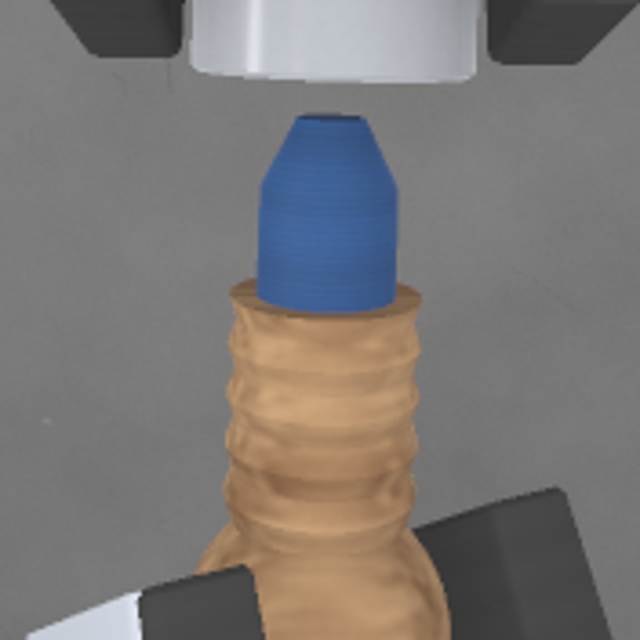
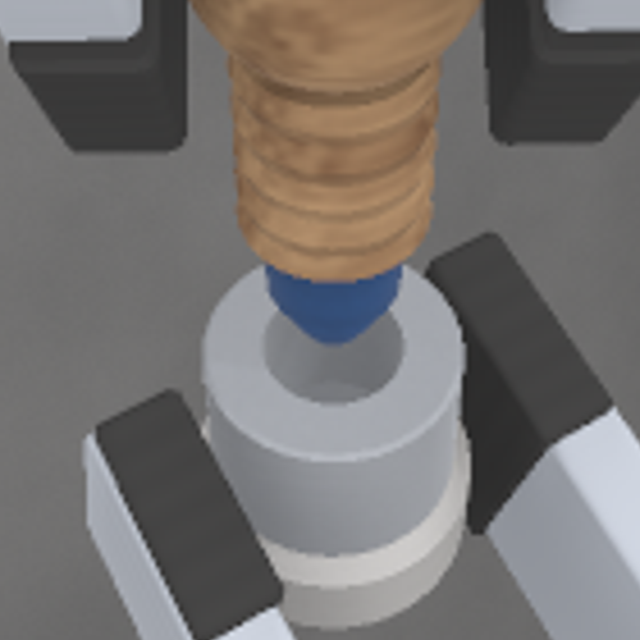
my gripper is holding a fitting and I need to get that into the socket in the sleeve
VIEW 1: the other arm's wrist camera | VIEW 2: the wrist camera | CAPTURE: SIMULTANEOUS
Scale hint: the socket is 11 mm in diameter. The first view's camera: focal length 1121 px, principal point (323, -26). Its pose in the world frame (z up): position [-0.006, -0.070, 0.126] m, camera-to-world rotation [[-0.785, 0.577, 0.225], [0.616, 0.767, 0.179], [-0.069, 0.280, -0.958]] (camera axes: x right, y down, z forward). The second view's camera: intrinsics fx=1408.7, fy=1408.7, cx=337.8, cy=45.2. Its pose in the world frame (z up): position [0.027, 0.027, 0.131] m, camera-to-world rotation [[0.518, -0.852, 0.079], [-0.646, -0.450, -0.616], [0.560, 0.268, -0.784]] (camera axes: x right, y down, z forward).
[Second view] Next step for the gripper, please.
It's lined up and straight, so push it straight in.
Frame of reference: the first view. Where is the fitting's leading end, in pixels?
(331, 117)
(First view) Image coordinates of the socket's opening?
(332, 73)
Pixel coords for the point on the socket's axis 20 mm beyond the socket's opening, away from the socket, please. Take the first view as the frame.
(324, 354)
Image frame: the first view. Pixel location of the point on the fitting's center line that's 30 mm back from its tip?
(318, 542)
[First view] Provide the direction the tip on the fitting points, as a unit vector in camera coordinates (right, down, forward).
[0.03, -1.00, 0.04]
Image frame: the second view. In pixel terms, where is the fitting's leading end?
(333, 318)
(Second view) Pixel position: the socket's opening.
(333, 344)
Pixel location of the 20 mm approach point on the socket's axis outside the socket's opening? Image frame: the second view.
(334, 163)
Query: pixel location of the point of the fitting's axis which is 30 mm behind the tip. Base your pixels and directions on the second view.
(334, 13)
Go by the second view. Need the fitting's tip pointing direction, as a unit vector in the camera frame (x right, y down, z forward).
[-0.01, 0.75, 0.66]
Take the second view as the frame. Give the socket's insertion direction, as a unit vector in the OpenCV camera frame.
[-0.01, 0.75, 0.66]
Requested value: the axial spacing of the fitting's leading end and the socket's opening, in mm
3.2 mm
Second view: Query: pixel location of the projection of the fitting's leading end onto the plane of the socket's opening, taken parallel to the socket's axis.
(333, 344)
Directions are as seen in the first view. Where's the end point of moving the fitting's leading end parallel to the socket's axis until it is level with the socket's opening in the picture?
(332, 73)
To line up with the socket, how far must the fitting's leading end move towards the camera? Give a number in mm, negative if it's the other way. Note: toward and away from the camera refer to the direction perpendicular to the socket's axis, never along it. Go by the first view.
0.0
